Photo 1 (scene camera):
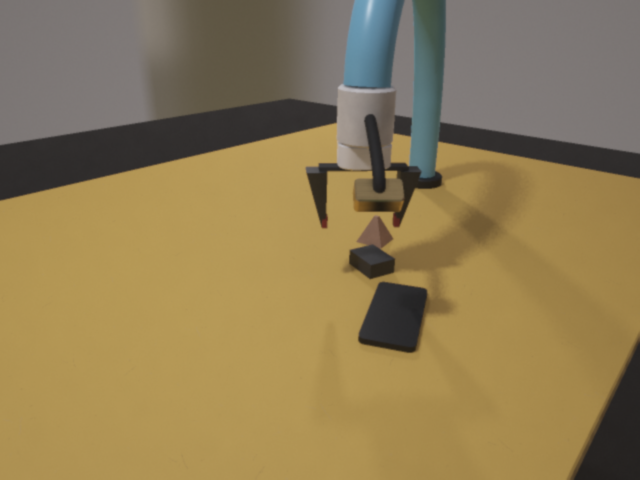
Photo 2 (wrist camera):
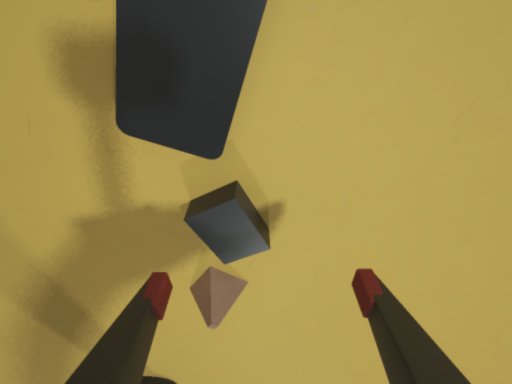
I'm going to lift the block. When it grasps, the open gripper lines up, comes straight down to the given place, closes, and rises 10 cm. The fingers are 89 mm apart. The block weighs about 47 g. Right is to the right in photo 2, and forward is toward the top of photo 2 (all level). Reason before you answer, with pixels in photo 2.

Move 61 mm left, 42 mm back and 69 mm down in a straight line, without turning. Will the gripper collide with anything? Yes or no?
Path of the gripper's tip: (261, 278) to (184, 235)
Height above the table: 78 mm to 9 mm
After 82 mm, a finger hits the block at (253, 234).
Answer: Yes
